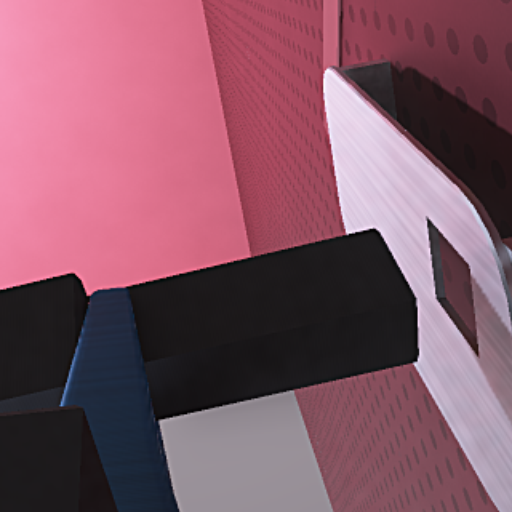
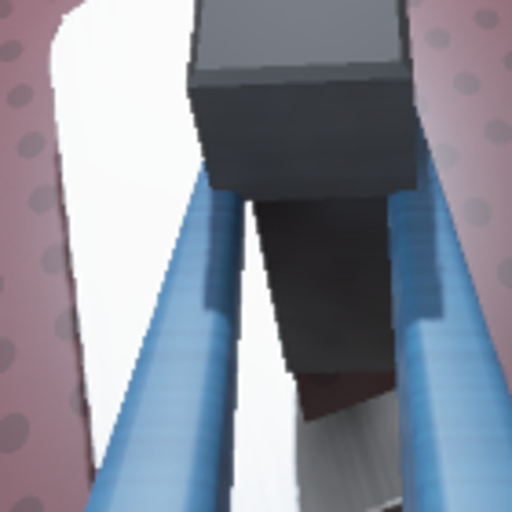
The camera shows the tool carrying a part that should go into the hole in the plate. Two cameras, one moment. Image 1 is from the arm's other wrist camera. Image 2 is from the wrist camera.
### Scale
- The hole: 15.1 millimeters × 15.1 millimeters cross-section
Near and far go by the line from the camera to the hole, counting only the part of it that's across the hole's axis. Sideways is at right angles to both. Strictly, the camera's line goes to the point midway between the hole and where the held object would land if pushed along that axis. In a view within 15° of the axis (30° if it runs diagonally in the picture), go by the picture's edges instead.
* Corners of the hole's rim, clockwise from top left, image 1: (426, 215), (469, 265), (479, 359), (436, 298)
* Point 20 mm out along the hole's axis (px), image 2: (339, 265)
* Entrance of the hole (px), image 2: (342, 342)
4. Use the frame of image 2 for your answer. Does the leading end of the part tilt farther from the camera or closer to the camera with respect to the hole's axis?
Farther
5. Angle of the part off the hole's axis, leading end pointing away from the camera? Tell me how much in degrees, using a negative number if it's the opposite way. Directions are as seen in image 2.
2
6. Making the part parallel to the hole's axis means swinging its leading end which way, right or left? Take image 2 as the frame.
Left
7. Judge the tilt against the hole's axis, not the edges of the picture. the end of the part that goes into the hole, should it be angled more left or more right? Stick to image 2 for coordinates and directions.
left
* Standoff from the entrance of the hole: 7.8 mm
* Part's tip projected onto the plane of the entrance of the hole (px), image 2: (341, 342)
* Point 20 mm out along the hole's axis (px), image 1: (319, 306)
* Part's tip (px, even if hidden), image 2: (340, 313)
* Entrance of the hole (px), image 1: (451, 283)
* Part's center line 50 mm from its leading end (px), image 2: (313, 95)
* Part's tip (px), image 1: (399, 292)
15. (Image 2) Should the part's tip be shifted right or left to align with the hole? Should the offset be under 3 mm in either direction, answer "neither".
neither
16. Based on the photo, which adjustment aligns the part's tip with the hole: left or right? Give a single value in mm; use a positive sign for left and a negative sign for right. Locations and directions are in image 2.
-0.1
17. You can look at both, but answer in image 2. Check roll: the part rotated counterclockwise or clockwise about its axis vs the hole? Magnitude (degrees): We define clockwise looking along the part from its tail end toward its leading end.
Clockwise, 18°
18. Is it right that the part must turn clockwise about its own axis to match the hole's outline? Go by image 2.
No
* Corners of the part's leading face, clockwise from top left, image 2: (292, 264), (386, 261), (391, 366), (290, 370)
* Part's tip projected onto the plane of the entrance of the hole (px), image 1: (451, 283)
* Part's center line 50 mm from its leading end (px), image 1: (81, 366)
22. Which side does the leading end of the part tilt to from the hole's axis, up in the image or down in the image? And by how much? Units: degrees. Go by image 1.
Up, 3°
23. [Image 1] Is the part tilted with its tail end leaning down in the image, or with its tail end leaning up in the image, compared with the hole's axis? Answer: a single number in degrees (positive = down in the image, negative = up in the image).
3
